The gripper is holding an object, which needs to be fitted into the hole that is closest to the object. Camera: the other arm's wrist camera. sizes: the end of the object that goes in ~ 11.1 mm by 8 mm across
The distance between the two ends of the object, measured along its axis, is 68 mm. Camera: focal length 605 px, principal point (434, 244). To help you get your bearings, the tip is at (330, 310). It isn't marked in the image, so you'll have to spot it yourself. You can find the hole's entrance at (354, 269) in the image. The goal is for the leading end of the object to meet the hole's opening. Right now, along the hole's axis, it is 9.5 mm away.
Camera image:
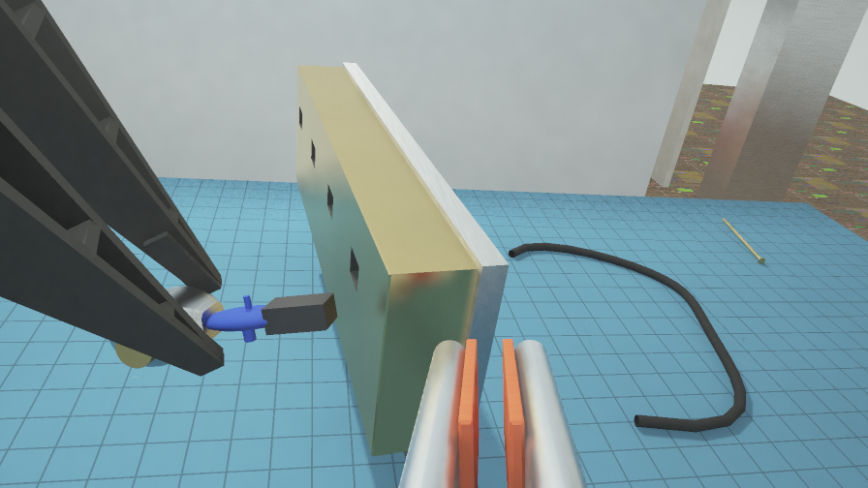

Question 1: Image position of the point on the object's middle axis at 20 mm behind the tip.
(266, 316)
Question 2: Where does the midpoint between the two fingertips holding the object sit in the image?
(211, 322)
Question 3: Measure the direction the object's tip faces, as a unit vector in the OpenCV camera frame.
[0.98, -0.10, -0.15]
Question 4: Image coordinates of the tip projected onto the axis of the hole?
(323, 270)
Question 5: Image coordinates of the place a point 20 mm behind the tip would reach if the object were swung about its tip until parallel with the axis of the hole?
(260, 316)
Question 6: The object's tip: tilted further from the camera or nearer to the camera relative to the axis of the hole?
Nearer
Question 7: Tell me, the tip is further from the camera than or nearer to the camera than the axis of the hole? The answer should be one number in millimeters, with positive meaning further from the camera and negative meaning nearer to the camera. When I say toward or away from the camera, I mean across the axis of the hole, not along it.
-9.3
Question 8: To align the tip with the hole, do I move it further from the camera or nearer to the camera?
Further
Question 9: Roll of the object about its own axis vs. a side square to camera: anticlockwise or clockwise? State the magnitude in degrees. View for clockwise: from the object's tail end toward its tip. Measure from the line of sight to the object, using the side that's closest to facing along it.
Clockwise, 18.0°
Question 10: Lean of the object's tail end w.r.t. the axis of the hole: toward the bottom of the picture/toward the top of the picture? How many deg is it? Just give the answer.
Down, 1.2°
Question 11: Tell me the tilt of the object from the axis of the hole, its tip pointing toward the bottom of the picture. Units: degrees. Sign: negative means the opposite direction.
-1.2
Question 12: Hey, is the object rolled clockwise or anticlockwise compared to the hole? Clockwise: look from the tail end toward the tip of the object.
Anticlockwise
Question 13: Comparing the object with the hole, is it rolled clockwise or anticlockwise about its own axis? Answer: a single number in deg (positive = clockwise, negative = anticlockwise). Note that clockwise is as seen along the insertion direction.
-18.3
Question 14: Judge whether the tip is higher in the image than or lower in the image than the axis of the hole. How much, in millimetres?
Lower, 12.2 mm
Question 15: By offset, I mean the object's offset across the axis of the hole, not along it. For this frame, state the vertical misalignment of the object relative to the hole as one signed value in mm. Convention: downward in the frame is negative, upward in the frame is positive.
-12.2 mm
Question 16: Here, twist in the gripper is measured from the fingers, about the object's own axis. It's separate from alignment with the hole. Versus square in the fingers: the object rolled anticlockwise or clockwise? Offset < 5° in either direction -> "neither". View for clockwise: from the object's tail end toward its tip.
Anticlockwise
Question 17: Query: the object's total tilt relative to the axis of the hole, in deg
27.1°
